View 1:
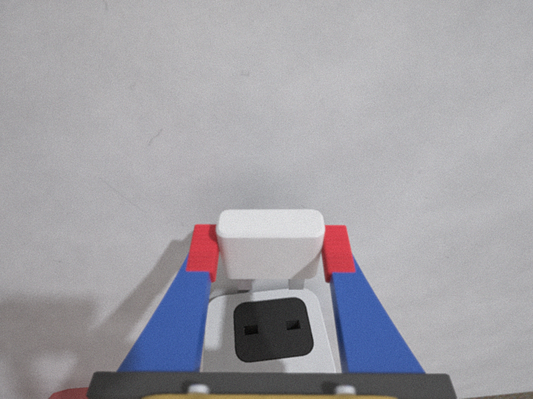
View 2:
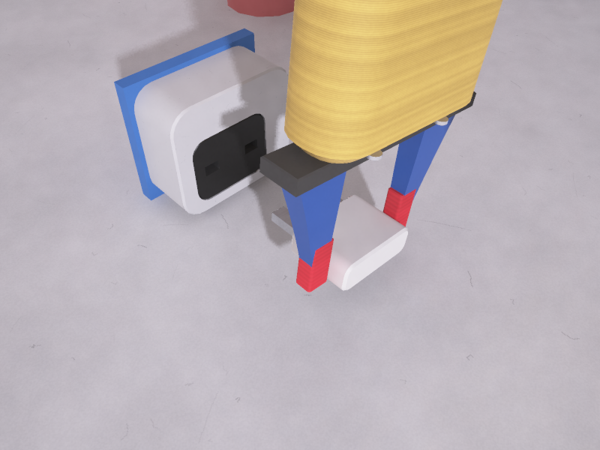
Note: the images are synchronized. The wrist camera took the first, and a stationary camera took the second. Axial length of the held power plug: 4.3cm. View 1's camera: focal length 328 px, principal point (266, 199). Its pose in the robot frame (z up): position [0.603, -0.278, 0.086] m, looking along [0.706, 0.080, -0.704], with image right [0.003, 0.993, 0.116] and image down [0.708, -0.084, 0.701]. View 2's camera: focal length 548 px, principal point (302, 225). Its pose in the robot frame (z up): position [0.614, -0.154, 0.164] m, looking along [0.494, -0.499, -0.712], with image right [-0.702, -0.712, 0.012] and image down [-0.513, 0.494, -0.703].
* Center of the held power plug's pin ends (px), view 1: (270, 286)
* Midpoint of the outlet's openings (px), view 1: (272, 327)
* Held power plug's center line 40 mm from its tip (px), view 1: (270, 226)
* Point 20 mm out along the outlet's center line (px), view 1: (272, 309)
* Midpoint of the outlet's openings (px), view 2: (232, 157)
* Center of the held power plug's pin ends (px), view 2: (296, 202)
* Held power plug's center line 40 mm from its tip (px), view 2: (372, 255)
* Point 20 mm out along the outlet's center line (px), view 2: (262, 178)
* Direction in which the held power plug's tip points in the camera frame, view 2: [-0.71, -0.52, 0.49]
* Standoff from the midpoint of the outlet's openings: 39.5 mm
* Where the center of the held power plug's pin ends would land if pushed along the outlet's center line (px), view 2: (234, 158)
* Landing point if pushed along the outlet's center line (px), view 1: (270, 325)
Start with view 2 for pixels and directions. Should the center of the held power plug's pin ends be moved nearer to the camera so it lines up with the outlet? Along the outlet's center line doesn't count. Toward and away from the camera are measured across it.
Yes
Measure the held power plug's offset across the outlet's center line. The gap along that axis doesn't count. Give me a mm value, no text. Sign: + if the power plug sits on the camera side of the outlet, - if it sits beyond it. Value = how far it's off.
-1.4
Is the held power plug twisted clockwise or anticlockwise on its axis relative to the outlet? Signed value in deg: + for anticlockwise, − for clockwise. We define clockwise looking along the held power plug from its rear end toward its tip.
-7
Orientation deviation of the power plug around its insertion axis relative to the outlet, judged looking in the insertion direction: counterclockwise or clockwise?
clockwise
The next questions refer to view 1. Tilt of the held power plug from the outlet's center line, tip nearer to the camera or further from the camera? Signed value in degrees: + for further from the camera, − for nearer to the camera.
0
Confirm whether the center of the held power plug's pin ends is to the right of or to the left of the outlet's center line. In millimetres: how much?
Left, 1.2 mm
